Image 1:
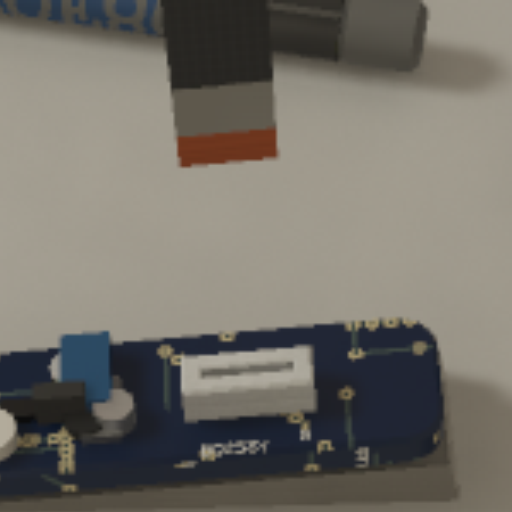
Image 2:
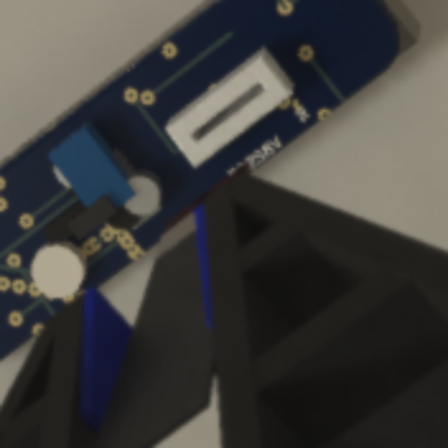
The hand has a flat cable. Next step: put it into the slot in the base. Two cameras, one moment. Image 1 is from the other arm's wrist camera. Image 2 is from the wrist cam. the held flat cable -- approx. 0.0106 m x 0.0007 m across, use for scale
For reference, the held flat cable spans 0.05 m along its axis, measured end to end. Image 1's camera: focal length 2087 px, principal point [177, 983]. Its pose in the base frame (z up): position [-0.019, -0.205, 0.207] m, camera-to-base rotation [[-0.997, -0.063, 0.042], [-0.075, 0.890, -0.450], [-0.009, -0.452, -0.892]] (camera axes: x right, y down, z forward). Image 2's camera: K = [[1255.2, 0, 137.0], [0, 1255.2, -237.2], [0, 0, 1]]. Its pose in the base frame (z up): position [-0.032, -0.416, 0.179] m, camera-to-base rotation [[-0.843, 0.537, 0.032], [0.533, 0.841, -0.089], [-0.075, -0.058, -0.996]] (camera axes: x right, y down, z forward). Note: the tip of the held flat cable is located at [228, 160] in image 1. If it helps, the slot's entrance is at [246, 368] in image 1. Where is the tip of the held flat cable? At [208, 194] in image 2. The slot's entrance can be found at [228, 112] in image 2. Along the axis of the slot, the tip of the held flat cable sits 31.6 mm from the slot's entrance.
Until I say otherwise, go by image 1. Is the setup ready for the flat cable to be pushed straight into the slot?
Yes. It's lined up and straight, so guide it straight in.

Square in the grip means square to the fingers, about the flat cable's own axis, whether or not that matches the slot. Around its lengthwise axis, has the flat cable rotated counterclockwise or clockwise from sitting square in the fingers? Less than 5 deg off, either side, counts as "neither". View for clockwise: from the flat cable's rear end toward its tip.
neither
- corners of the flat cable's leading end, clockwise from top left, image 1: [179, 162], [277, 153], [277, 158], [179, 167]
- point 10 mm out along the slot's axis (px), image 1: [241, 307]
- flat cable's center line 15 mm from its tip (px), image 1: [218, 42]
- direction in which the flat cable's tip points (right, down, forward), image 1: [0.09, 0.45, 0.89]
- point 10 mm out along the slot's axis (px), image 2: [223, 134]
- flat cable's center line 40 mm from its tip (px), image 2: [161, 380]
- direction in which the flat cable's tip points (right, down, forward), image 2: [0.14, 0.01, 0.99]
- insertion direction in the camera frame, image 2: [0.14, 0.01, 0.99]
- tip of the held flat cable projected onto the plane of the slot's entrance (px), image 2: [228, 112]
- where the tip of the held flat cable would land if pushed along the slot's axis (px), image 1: [246, 368]
